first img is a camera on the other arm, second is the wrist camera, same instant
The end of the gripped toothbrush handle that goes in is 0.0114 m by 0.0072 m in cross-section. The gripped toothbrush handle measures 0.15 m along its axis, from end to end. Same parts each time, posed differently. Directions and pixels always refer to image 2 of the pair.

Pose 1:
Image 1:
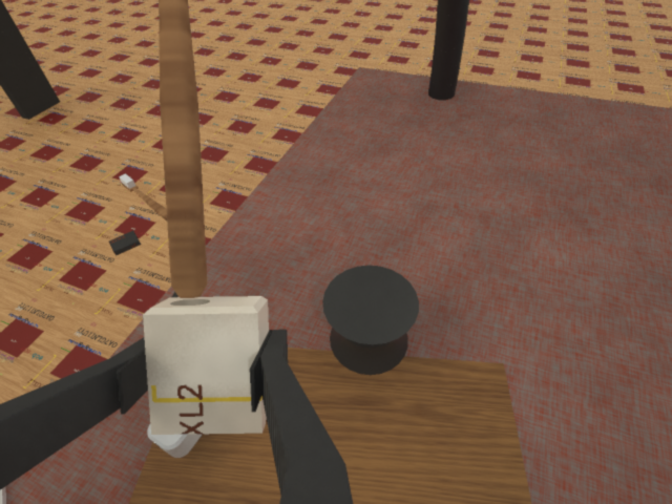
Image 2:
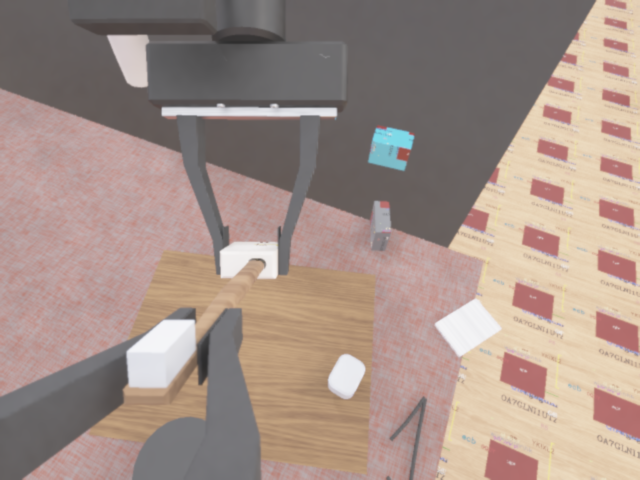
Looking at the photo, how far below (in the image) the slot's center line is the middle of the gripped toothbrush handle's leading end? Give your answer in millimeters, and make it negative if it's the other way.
0.0

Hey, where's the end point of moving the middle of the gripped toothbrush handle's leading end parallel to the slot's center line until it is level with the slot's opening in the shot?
(256, 264)

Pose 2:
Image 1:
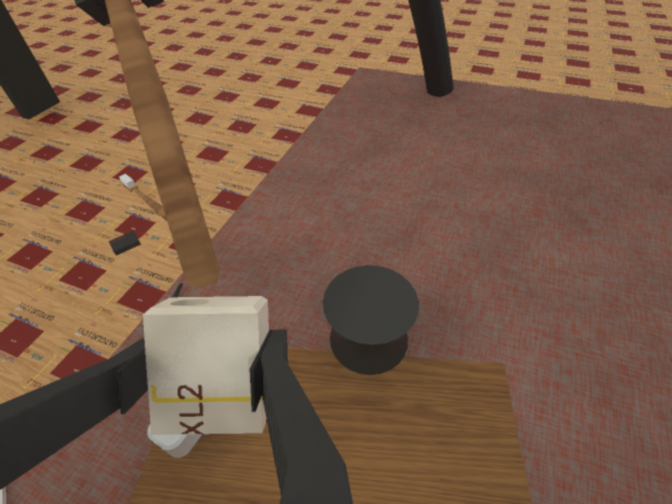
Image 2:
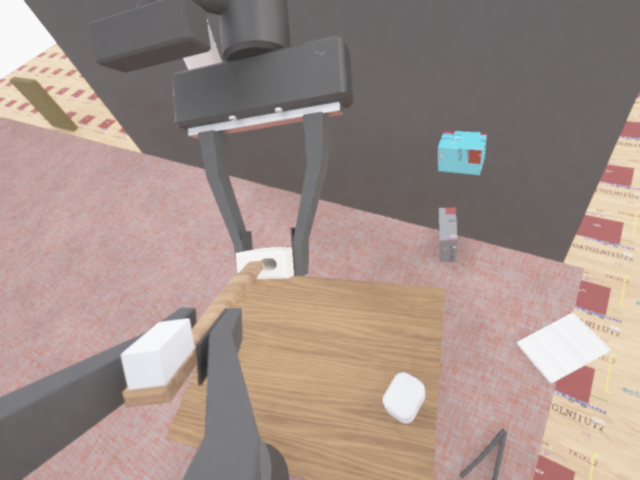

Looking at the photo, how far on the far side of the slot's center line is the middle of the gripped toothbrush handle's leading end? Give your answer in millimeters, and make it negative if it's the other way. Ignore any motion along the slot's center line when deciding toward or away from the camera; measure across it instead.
5.4

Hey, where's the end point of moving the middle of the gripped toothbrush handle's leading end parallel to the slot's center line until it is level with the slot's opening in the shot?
(260, 263)

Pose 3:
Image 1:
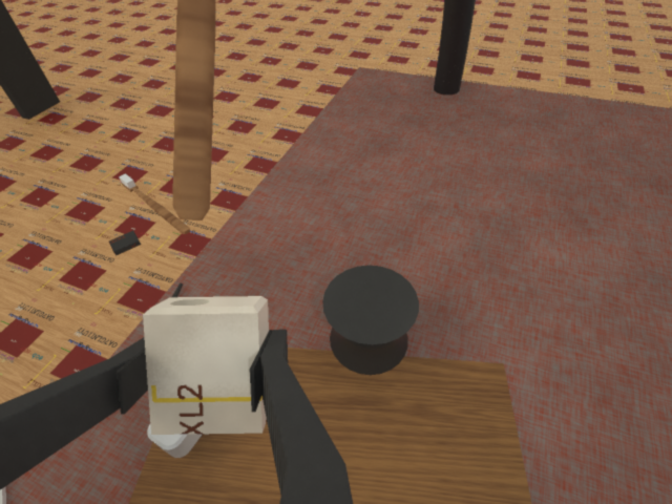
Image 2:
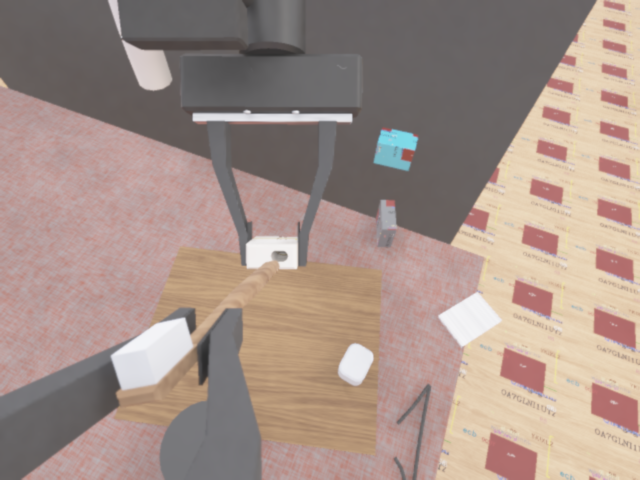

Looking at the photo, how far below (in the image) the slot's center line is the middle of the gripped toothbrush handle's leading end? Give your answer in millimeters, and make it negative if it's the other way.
0.7

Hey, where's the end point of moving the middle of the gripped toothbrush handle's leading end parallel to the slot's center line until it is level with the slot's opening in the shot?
(277, 257)

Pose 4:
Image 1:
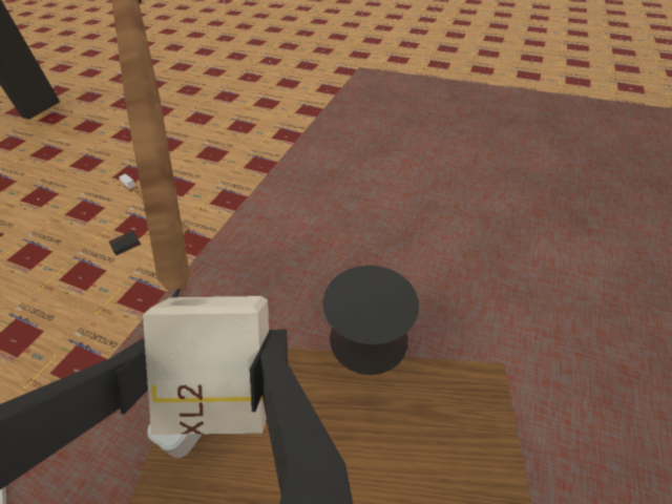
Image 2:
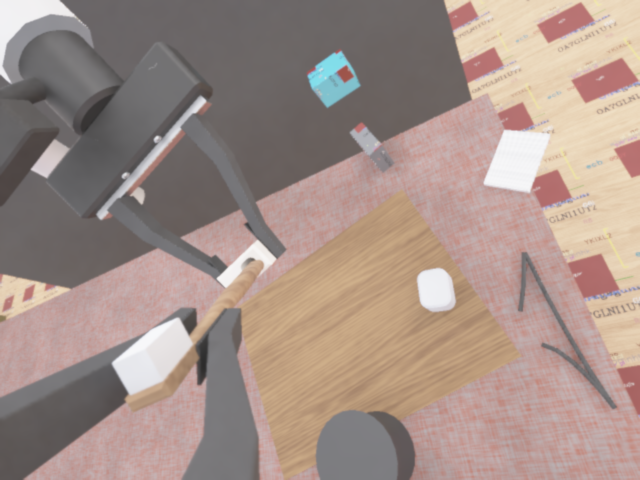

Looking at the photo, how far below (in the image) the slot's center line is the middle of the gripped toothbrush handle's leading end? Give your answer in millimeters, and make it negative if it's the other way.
-1.7

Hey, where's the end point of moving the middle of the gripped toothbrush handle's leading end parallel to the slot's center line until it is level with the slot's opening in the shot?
(258, 263)

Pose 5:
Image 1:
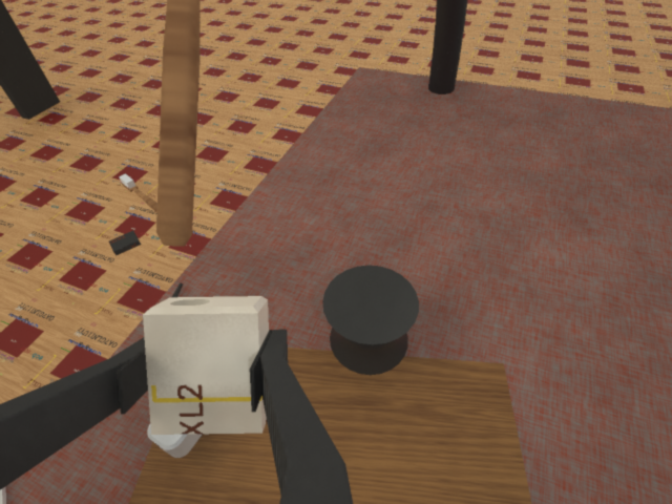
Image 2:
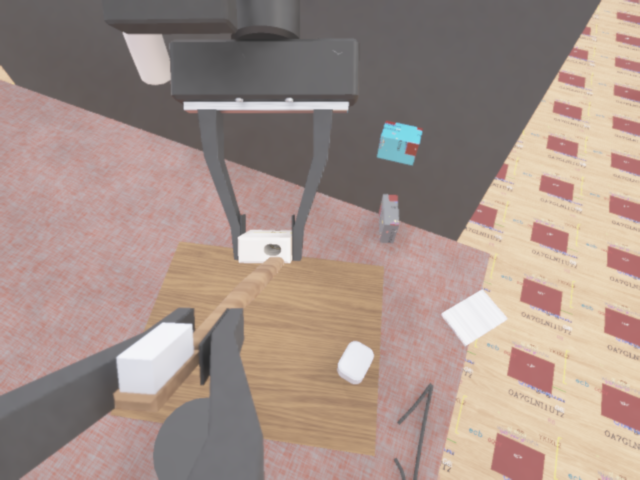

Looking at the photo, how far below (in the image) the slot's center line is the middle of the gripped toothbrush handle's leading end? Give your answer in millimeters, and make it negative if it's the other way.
3.6

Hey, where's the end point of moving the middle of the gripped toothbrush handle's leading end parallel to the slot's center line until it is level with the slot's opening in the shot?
(280, 255)
